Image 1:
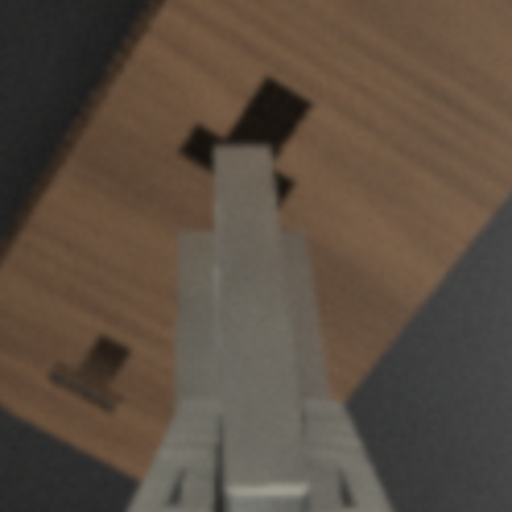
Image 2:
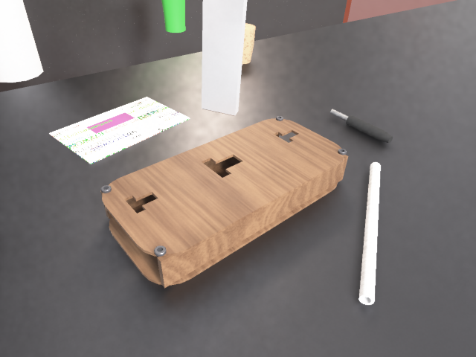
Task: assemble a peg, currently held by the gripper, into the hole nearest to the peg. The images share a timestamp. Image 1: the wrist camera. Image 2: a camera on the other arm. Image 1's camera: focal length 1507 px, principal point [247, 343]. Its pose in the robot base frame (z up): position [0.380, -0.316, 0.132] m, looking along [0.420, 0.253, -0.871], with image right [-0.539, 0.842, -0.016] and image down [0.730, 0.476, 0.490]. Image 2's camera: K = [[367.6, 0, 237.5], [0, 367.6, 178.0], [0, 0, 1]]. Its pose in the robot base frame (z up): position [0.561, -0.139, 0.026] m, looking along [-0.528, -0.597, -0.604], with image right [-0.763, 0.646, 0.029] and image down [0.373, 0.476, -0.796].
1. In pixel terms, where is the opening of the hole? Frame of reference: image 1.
[258, 137]
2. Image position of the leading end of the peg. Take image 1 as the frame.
[241, 204]
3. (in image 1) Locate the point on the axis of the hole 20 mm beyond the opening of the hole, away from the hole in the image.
[257, 187]
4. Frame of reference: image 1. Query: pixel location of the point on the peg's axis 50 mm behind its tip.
[254, 394]
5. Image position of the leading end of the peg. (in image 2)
[223, 105]
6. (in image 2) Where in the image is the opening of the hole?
[225, 163]
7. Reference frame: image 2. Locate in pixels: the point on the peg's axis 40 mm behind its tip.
[228, 23]
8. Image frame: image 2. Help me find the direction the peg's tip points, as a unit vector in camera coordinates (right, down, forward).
[-0.07, 0.78, 0.62]
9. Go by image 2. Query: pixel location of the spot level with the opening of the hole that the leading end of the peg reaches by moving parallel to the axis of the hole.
[223, 159]
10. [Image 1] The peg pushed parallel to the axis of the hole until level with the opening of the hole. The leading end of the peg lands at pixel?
[245, 117]
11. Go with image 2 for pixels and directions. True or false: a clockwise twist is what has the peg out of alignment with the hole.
False
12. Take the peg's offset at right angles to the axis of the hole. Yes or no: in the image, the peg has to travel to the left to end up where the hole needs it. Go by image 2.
No
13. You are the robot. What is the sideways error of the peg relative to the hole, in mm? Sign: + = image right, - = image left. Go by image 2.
-1 mm
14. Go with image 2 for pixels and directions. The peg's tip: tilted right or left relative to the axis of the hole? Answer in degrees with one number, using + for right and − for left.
-3
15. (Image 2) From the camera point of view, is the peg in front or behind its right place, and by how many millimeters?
Behind, 4 mm
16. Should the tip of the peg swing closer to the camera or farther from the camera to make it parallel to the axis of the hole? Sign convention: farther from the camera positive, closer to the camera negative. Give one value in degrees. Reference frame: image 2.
-1
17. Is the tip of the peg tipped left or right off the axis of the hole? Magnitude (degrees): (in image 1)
Left, 3°
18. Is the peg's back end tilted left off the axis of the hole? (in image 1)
No
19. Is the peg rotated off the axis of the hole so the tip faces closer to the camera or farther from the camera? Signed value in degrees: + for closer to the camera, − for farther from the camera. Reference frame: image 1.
0
